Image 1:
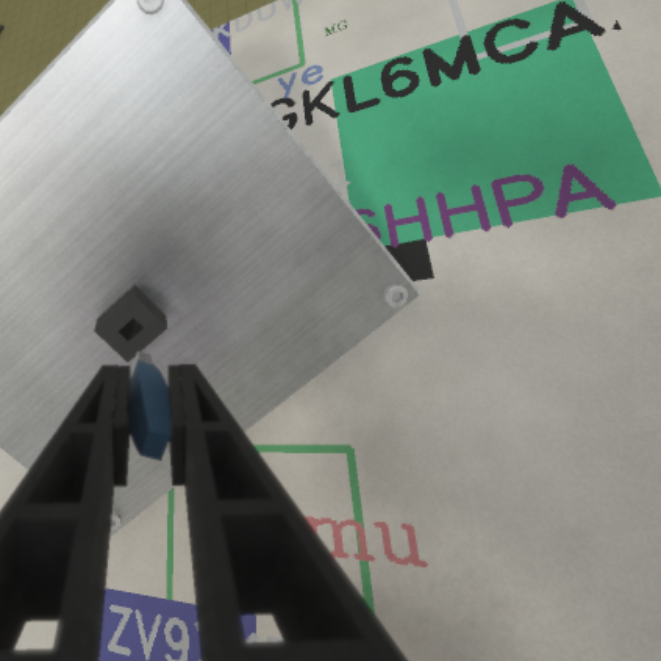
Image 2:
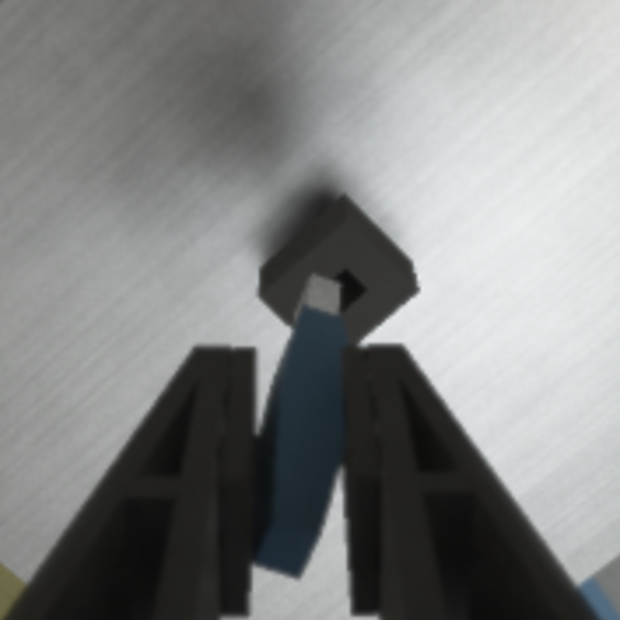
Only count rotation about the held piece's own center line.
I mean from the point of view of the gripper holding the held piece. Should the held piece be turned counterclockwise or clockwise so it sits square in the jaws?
Counterclockwise
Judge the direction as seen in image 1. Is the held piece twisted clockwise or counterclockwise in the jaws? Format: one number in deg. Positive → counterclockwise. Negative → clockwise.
-20
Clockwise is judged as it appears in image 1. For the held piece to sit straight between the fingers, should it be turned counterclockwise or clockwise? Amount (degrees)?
Counterclockwise, 20°
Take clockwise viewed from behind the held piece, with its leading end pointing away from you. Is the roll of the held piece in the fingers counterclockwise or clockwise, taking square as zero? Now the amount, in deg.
Clockwise, 20°
